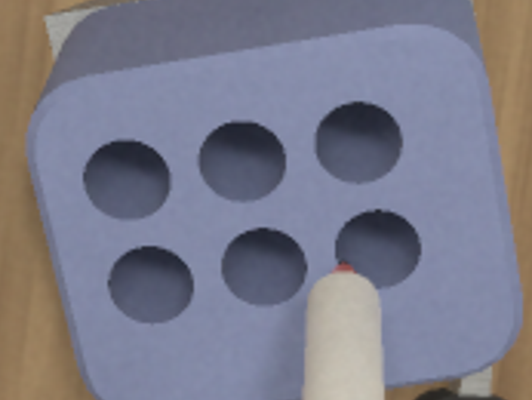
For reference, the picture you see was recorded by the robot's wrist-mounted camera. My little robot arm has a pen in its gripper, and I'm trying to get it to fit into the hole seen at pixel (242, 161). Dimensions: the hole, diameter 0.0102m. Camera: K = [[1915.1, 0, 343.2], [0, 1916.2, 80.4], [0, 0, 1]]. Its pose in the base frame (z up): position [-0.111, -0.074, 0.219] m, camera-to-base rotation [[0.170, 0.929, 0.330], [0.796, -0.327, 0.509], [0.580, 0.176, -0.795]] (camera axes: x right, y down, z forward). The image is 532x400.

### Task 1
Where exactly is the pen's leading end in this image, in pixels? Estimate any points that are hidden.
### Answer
(343, 262)
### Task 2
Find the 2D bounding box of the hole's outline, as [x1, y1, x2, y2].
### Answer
[198, 120, 286, 202]
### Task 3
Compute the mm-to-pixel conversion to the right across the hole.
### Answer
8.7
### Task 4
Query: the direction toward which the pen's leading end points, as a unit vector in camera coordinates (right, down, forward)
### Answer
[0.00, -0.33, 0.94]
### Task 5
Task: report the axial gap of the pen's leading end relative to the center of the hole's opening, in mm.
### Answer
6 mm
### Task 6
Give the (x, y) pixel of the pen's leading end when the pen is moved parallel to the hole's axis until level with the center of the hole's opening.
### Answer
(343, 241)
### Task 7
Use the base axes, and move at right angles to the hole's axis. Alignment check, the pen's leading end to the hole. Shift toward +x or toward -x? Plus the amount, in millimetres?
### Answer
-x, 12 mm
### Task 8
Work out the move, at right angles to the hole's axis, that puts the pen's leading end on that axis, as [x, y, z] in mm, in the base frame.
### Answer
[-11.8, -7.9, -5.8]
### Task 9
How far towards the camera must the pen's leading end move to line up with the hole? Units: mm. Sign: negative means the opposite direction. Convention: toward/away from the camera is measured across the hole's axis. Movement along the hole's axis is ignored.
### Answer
9
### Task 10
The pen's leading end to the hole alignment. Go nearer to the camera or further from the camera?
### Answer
nearer
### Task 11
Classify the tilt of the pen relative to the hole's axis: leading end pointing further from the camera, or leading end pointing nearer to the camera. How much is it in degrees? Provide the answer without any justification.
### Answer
0.0°
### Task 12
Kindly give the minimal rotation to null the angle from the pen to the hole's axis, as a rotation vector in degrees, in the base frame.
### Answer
[0, 0, 0]
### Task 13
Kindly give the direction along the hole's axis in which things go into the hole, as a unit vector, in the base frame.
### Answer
[0.00, 0.59, -0.81]
